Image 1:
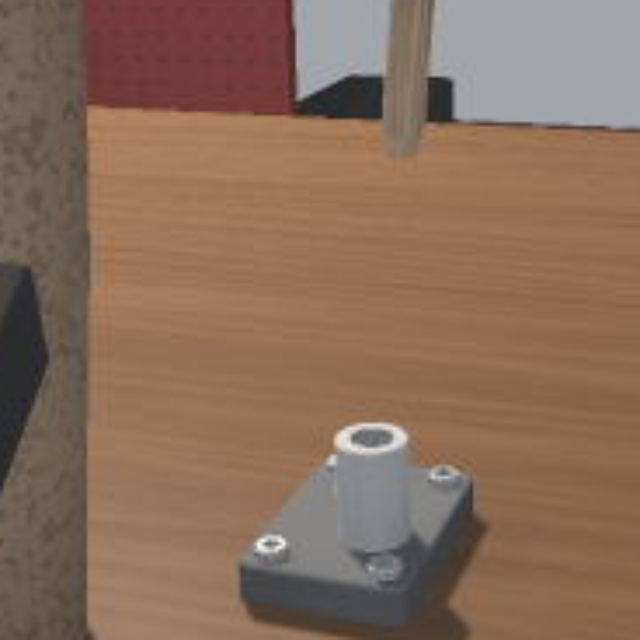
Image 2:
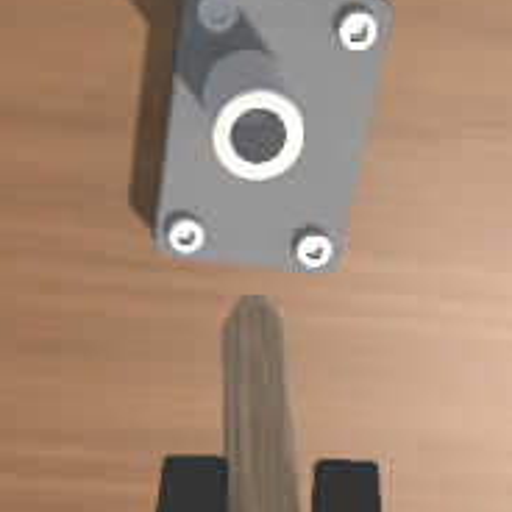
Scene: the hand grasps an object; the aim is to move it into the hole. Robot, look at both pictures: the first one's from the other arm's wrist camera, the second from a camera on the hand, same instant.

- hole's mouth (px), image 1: (371, 437)
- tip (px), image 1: (400, 158)
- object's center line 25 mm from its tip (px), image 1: (411, 11)
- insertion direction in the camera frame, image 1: [0.02, 0.94, 0.34]
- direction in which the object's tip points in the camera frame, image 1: [-0.08, 0.98, 0.20]
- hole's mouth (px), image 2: (258, 136)
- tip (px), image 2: (252, 310)
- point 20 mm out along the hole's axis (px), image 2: (272, 185)
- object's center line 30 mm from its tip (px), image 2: (260, 483)
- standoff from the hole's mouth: 52.7 mm
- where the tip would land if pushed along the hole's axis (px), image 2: (220, 153)
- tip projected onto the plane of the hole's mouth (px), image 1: (404, 433)
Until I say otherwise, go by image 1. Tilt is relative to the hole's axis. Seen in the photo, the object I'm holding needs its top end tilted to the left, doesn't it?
Yes
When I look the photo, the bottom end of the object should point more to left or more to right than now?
right
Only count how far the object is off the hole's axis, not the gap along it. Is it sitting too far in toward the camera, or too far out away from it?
Too far out away from it
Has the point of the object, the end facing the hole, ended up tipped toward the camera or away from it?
Toward the camera
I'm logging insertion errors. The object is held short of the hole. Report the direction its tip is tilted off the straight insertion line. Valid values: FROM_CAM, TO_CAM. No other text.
TO_CAM
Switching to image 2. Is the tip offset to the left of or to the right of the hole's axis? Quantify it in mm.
left, 6.2 mm
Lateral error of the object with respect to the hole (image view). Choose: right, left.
Left
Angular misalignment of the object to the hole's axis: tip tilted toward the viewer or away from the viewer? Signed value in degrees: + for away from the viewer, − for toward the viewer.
-8
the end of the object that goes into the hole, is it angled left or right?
right
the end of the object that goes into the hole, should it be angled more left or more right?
left
